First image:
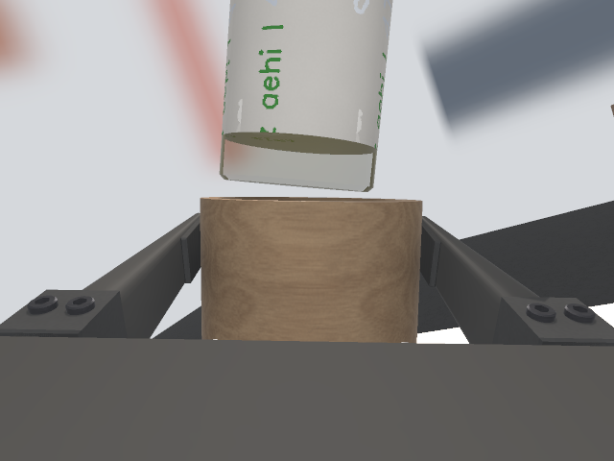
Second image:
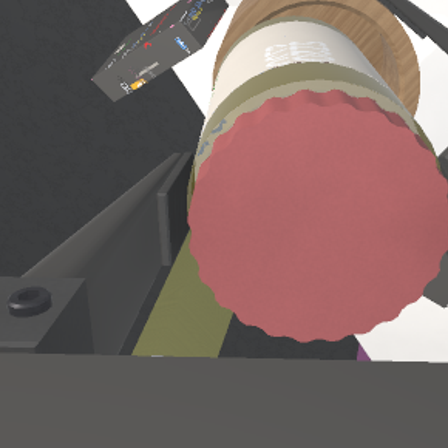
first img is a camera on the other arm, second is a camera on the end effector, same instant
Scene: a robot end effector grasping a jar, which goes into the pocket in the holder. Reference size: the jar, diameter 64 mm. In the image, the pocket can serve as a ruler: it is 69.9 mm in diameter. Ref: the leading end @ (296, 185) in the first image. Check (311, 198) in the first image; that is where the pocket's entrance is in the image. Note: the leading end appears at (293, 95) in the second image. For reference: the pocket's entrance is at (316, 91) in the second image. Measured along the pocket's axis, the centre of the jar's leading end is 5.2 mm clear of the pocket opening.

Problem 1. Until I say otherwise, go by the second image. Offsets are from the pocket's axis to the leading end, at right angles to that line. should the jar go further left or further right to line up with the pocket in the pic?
further right

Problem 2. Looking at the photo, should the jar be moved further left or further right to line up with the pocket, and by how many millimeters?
Further right, 9.5 mm

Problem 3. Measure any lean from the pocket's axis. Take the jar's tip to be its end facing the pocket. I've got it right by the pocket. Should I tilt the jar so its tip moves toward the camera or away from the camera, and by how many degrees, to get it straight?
Tip toward the camera, 3°
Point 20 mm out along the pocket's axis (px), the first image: (311, 148)
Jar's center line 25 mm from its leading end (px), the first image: (301, 125)
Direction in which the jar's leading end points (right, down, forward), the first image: [-0.09, 0.99, 0.10]
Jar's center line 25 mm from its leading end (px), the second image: (297, 111)
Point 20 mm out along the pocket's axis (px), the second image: (318, 106)
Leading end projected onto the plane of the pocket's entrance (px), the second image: (293, 91)
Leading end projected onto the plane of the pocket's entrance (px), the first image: (296, 198)
